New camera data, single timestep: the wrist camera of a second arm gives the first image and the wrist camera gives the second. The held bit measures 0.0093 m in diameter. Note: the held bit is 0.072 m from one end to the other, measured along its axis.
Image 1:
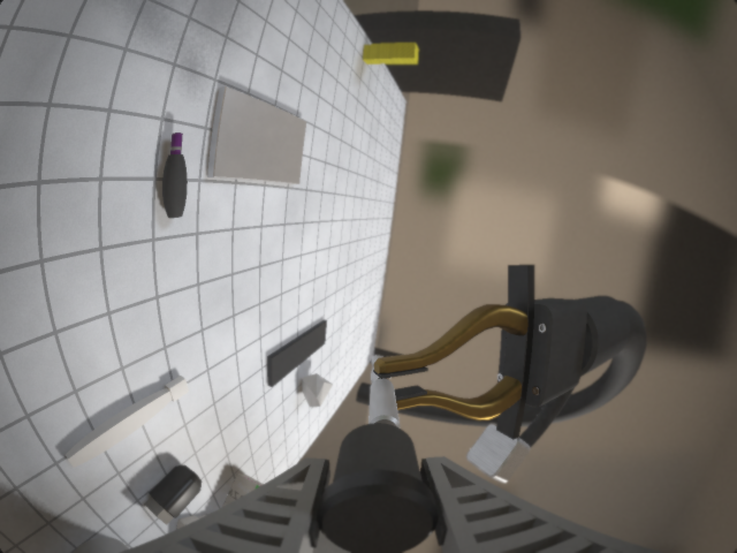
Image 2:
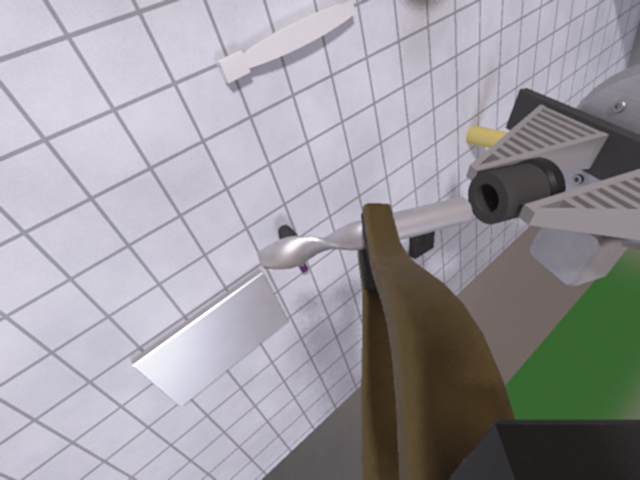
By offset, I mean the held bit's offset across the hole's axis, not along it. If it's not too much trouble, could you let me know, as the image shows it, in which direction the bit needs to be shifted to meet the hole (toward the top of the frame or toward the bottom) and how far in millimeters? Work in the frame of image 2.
Toward the top of the frame, 1.8 mm

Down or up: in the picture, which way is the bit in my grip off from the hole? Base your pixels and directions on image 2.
down

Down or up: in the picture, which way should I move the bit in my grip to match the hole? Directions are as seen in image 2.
up

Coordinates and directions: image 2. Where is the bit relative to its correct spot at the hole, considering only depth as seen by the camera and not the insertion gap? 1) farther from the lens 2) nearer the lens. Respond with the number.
2

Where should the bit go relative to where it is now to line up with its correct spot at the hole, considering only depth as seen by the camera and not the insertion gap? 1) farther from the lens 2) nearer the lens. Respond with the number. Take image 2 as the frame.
1
